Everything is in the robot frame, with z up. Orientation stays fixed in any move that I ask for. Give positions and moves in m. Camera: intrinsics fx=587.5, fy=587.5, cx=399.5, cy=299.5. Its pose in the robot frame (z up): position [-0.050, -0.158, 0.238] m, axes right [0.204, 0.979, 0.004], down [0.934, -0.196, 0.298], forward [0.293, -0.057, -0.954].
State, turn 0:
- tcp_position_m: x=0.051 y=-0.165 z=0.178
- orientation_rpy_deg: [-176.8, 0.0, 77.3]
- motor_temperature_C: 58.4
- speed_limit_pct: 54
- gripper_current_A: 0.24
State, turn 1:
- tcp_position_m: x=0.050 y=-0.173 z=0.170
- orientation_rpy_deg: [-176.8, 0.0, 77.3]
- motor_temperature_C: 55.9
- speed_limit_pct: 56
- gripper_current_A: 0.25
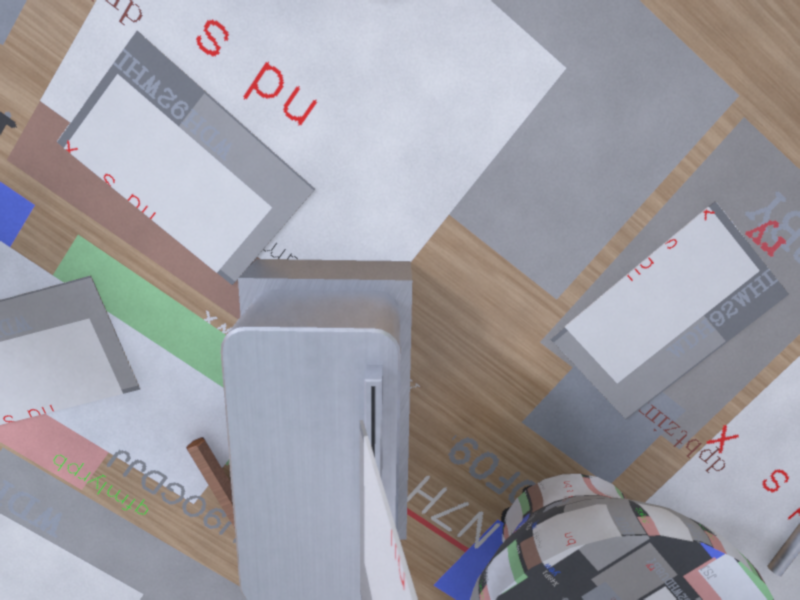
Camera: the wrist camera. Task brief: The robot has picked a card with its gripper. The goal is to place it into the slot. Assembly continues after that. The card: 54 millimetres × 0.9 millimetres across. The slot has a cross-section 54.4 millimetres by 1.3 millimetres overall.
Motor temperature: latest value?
55.9 C
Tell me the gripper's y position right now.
-0.173
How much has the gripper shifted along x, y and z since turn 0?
x=-0.001 y=-0.008 z=-0.008
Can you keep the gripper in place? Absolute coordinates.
x=0.050 y=-0.173 z=0.170
